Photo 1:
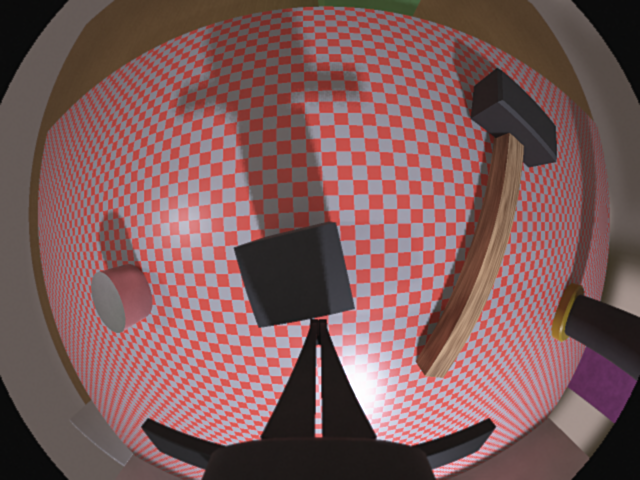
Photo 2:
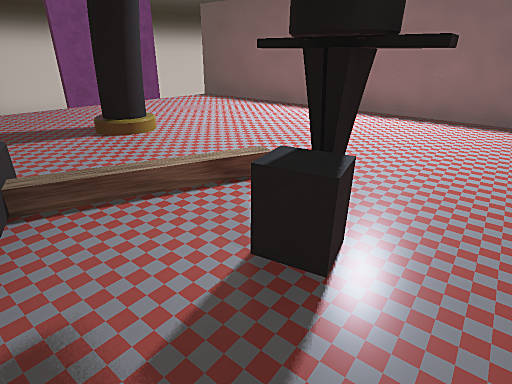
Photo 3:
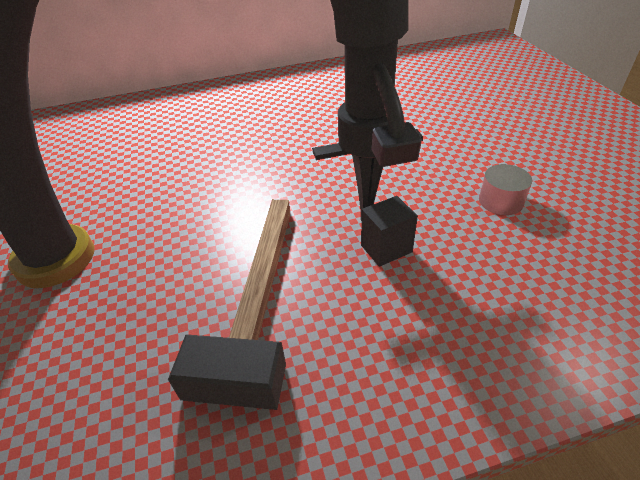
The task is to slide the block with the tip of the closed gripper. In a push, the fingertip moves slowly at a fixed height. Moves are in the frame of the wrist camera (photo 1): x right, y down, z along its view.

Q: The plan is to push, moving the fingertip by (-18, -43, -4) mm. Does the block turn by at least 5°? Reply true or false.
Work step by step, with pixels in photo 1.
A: The push goes from (318, 323) to (290, 265).
In photo 1, it goes mostly up.
The center of mass is at (299, 265). Projected to the push's height, it's at (302, 259).
The push's line passes left of the center of mass.
Pushing up, left of the center of mass, turns it clockwise.
Answer: true
